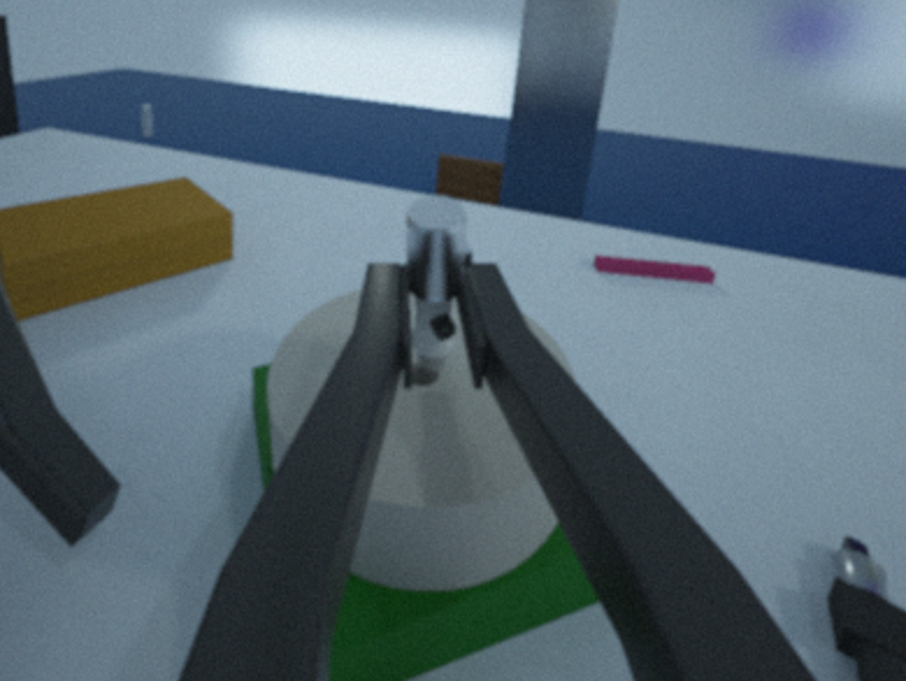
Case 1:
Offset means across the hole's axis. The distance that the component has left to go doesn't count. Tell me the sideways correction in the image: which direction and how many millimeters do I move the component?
Left, 3 mm

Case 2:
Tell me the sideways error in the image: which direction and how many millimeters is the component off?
Right, 3 mm

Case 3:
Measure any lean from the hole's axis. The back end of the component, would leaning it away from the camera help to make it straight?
Yes
